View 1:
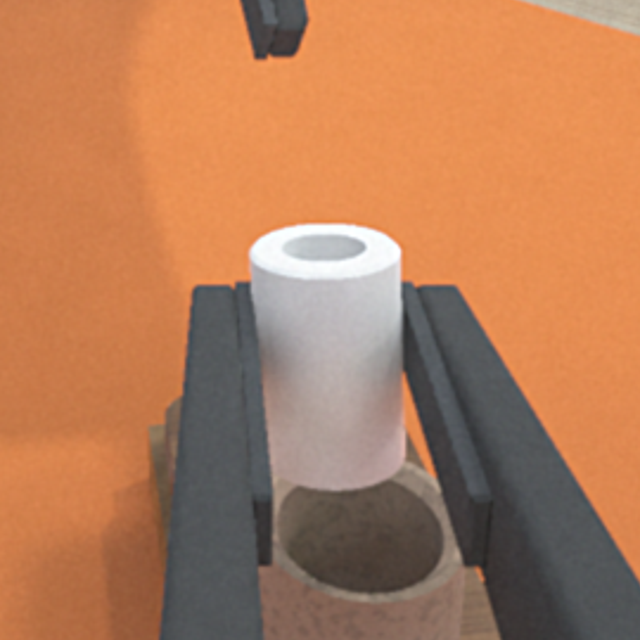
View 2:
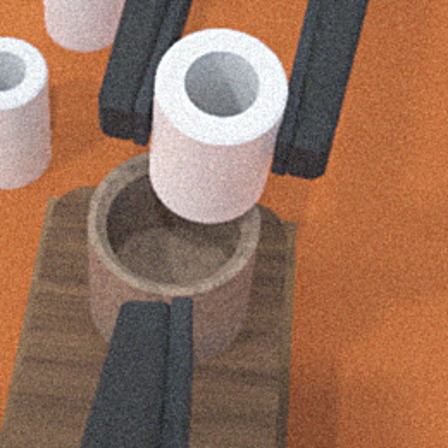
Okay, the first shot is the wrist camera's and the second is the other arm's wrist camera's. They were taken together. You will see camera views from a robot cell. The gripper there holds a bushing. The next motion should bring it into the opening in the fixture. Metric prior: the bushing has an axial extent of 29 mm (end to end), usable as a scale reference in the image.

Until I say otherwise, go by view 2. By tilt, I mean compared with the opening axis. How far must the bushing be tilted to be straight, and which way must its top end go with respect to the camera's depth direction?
10 degrees, top end away from the camera
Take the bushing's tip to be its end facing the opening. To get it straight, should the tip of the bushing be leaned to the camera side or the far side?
Lean it 10° to the camera side.
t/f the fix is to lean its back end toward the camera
false
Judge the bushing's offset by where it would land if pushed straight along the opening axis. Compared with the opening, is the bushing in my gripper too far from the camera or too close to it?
It's too far from the camera.
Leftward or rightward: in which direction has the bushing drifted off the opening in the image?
Rightward
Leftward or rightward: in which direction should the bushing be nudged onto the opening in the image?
Leftward
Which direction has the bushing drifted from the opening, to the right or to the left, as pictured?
It has drifted to the right.
